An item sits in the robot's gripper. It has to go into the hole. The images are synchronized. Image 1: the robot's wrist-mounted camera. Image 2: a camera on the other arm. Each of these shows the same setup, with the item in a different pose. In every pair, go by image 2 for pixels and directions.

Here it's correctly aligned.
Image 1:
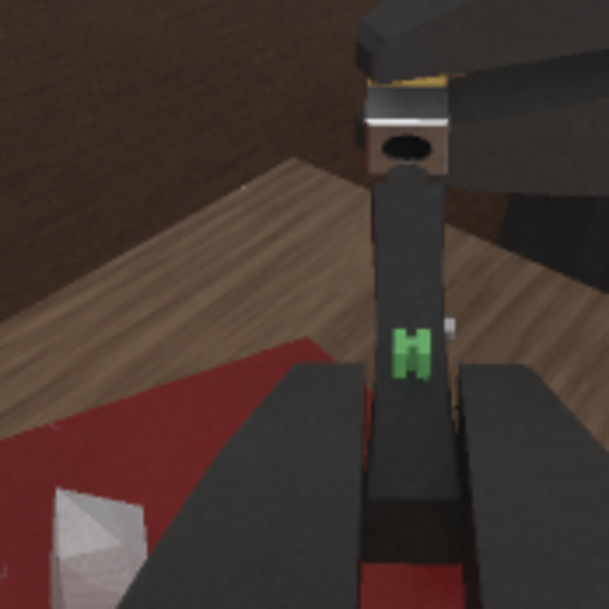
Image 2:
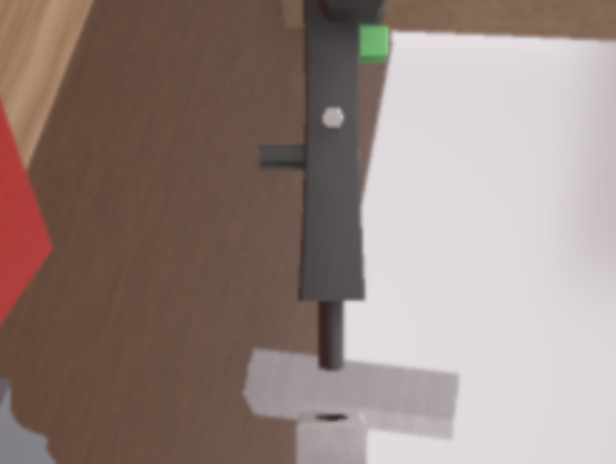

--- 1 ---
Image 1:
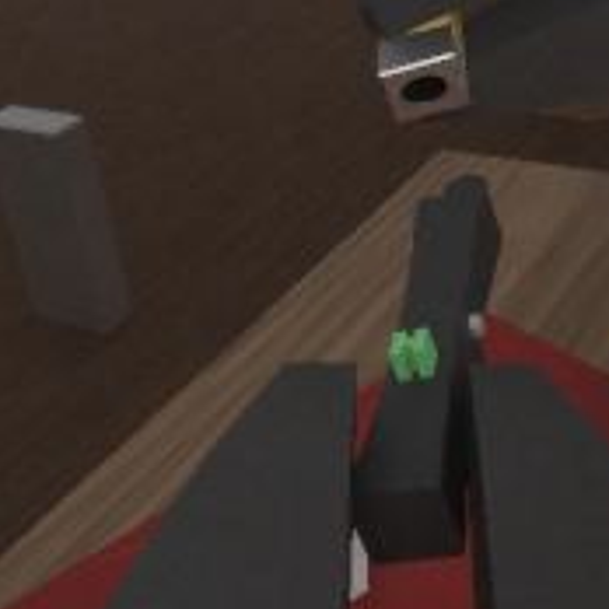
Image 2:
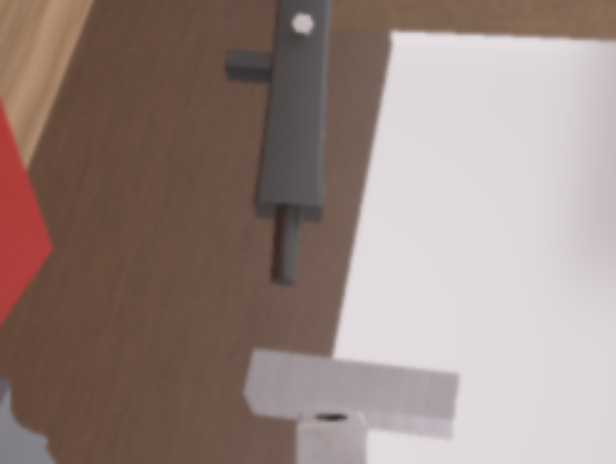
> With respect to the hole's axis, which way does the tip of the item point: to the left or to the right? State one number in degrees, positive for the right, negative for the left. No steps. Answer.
-4
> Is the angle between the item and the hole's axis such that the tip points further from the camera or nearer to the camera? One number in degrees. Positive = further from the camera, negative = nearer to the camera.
-7
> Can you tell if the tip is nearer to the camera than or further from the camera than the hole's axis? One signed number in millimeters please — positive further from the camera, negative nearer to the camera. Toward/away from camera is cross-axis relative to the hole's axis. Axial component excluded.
-3.0
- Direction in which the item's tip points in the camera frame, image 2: [-0.08, 0.99, -0.07]

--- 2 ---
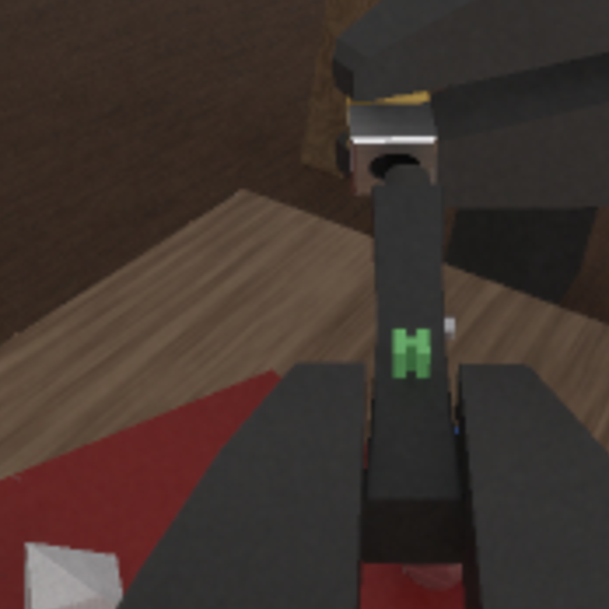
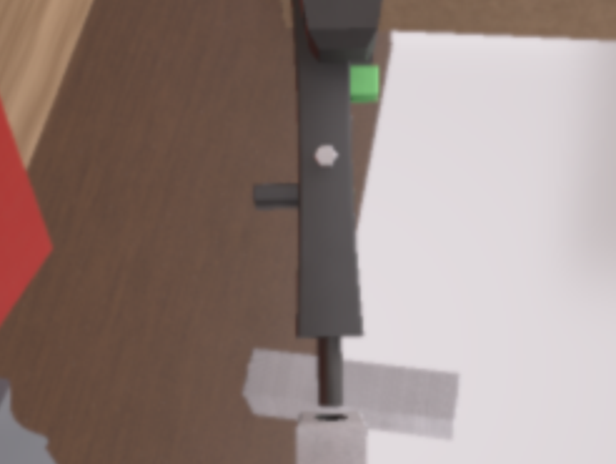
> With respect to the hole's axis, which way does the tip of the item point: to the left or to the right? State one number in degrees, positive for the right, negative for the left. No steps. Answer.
1
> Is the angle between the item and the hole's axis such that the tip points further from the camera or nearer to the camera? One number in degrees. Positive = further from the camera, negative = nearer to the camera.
-4
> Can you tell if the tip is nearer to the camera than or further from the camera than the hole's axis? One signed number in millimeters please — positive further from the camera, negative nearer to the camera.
-1.3
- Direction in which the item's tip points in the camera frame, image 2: [0.02, 1.00, -0.01]
